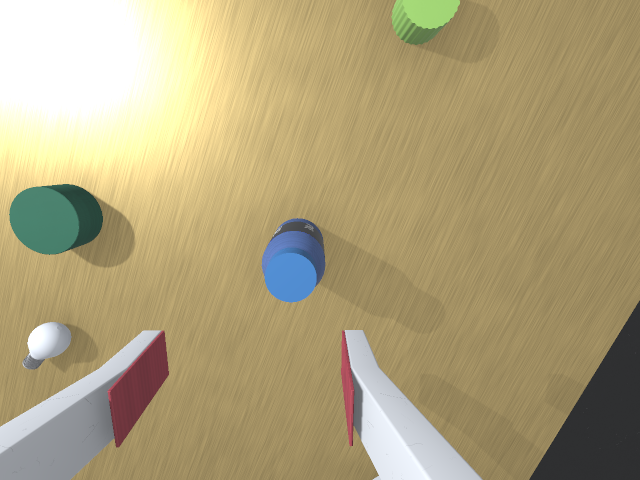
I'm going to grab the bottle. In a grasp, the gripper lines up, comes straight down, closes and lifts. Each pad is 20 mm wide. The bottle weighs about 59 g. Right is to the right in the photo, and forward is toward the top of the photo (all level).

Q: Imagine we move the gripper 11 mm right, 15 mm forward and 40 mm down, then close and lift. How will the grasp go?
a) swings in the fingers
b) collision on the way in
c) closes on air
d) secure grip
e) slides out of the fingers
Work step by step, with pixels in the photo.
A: Open fingertips: [218, 286] and [358, 286]
Their height above the table: 88 mm
Way in: clear.
Between the pads: nothing. They close 7 mm short of it.
Answer: c
